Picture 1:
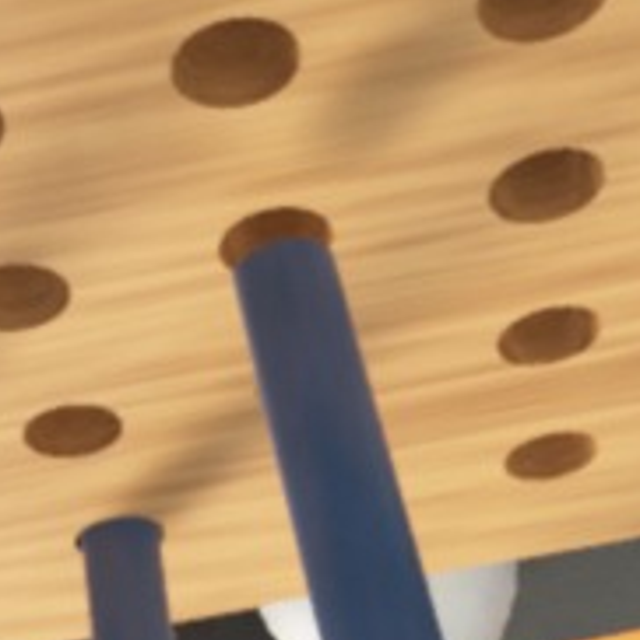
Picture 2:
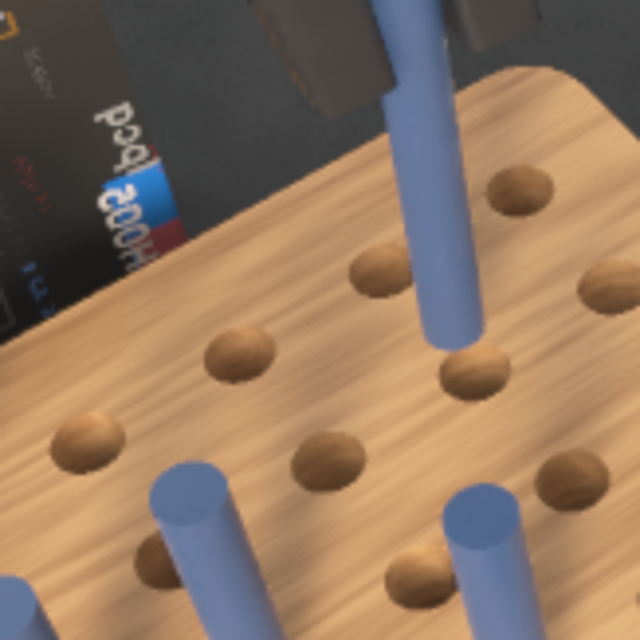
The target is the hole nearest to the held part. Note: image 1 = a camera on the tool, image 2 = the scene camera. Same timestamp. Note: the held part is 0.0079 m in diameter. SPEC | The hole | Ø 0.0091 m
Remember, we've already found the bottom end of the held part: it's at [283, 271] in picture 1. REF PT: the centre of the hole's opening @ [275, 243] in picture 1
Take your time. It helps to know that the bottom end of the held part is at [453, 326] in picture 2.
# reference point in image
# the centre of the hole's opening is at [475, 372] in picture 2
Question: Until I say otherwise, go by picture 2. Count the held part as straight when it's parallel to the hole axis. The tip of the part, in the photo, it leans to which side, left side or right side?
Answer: left

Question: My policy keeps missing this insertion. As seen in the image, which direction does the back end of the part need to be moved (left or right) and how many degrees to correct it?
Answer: Left, 3 degrees

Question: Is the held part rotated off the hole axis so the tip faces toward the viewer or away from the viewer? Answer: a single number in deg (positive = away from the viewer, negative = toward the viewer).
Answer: 0

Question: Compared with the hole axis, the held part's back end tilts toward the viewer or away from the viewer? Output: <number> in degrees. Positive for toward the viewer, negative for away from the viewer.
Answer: 0

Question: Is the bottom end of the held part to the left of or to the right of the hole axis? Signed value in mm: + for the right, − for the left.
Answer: -1

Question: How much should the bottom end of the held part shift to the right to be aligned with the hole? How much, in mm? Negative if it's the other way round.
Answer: 1

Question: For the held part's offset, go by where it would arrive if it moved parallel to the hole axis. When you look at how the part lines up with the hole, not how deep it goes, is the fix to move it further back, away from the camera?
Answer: No

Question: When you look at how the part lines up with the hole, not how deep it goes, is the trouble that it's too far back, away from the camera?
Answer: Yes
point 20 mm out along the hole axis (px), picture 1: [319, 461]
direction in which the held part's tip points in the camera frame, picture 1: [-0.14, -0.80, 0.58]
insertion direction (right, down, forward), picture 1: [-0.09, -0.81, 0.58]
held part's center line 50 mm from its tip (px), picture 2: [408, 34]
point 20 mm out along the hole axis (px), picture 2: [452, 271]
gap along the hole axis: 5 mm
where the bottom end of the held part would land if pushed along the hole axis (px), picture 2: [460, 352]
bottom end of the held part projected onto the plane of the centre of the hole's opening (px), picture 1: [272, 214]
